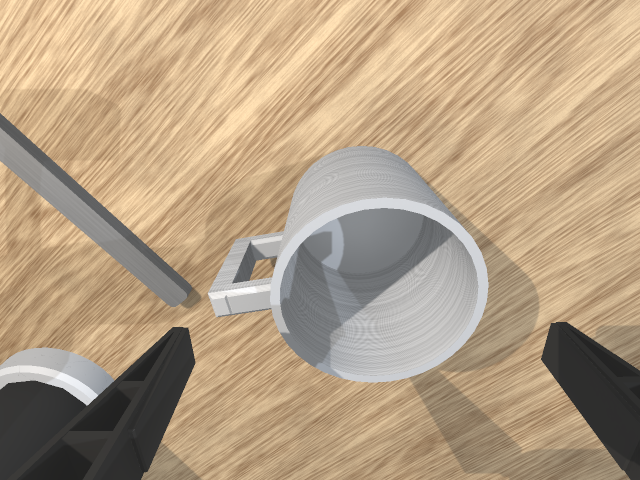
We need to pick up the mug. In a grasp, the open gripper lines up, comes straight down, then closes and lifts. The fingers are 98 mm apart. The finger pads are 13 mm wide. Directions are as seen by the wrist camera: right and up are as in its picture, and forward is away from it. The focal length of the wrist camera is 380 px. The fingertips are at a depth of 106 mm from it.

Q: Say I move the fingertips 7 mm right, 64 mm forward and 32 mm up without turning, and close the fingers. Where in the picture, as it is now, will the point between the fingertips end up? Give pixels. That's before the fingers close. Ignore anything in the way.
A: (365, 232)

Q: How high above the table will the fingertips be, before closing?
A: 47 mm

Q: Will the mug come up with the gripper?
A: Yes.
